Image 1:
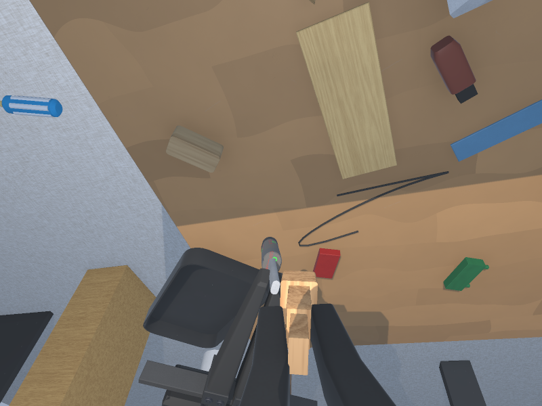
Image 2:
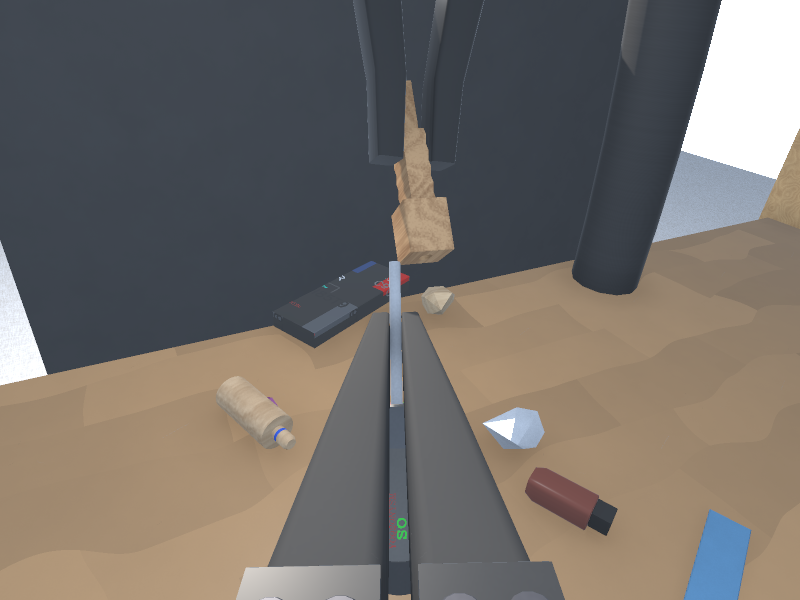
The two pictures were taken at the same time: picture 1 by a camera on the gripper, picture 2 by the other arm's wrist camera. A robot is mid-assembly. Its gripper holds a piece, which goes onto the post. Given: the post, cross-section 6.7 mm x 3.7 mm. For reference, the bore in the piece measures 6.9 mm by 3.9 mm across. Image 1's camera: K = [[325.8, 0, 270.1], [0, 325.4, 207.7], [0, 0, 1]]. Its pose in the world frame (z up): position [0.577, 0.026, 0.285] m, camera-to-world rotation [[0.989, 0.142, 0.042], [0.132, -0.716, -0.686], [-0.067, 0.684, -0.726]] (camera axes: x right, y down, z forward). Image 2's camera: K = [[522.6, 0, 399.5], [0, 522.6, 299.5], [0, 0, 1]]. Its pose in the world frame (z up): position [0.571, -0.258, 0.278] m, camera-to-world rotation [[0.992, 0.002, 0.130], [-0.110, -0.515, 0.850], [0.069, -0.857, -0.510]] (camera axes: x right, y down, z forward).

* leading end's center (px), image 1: [298, 290]
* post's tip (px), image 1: [275, 287]
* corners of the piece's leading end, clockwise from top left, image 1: [282, 270], [315, 271], [314, 310], [281, 308]
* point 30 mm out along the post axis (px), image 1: [279, 313]
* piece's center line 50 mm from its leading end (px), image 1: [298, 338]
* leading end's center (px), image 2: [425, 257]
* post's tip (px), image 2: [394, 263]
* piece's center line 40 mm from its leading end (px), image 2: [408, 145]
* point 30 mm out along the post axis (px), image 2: [393, 176]
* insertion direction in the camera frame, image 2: [0.02, 0.99, -0.14]
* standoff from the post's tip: 2.3 mm
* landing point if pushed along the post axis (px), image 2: [425, 264]
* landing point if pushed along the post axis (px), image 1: [298, 288]

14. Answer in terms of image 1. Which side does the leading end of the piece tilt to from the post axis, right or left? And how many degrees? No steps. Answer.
right, 6.2°

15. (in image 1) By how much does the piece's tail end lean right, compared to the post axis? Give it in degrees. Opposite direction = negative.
-6.2

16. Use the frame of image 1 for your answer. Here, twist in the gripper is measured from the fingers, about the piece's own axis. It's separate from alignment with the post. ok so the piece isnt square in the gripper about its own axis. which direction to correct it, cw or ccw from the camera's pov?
ccw

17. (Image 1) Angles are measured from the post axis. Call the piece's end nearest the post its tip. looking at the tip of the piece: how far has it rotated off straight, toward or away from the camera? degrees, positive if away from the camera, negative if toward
+3.5°

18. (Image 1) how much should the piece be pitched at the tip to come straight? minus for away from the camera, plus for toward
+3.5°

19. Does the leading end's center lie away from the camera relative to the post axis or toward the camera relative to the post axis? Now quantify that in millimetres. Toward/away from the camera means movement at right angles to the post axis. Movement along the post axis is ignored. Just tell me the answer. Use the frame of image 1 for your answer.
away, 3.2 mm

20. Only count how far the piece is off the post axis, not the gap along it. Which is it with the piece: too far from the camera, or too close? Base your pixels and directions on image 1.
Too far from the camera, 3.2 mm.

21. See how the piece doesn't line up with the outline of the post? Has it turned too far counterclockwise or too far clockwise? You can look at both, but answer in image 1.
counterclockwise

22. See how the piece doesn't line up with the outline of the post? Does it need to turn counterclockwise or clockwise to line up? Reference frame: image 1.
clockwise

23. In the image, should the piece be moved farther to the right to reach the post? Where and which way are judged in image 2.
No

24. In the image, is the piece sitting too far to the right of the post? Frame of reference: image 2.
Yes
